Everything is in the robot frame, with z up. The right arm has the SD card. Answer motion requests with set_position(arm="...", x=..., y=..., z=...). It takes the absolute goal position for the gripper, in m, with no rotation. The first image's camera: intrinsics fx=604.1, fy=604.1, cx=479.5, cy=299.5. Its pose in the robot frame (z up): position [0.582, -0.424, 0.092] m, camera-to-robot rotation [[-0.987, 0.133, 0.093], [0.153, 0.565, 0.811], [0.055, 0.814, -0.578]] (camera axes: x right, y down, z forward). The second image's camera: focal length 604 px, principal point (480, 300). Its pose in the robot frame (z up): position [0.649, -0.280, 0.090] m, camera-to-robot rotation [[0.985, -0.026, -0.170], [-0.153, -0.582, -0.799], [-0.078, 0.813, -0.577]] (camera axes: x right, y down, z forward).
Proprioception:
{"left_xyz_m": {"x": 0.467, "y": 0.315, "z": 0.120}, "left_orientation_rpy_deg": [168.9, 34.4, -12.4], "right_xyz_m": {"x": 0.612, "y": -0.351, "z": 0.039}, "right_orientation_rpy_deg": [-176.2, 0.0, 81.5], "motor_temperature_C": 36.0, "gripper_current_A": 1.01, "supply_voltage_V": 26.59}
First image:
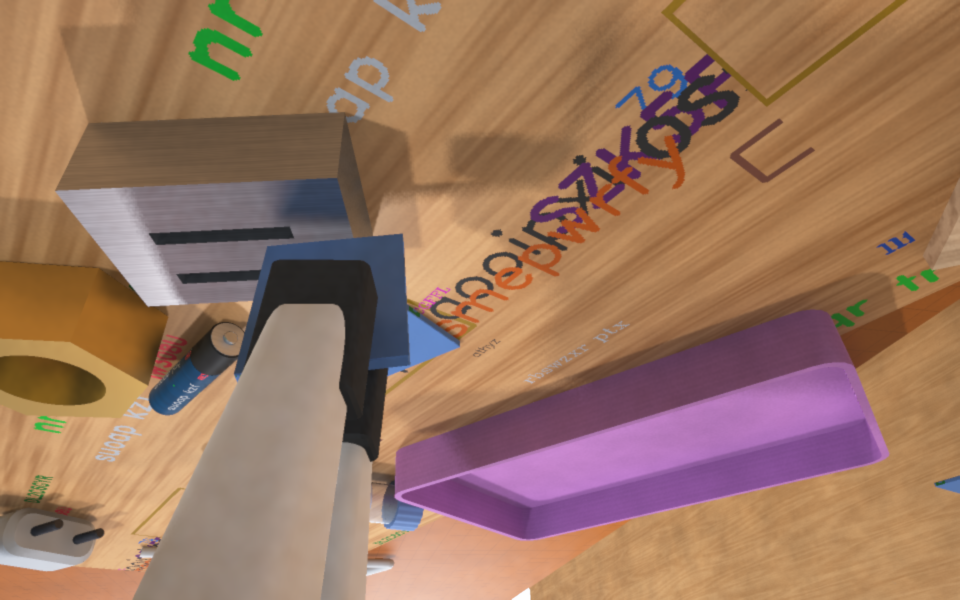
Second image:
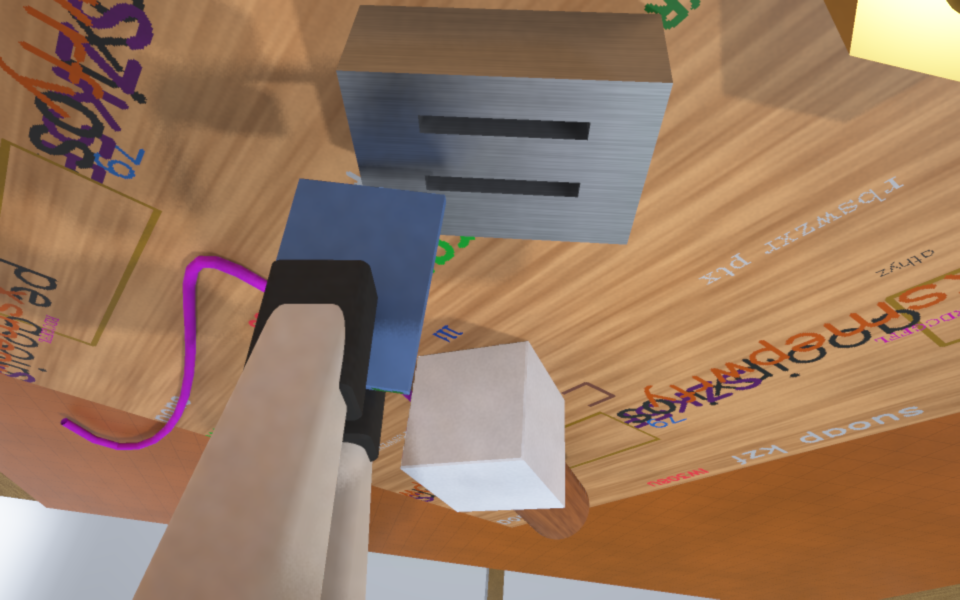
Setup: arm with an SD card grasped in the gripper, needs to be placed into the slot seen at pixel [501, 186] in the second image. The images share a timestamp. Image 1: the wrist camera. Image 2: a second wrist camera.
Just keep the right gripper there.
set_position(arm="right", x=0.612, y=-0.351, z=0.039)
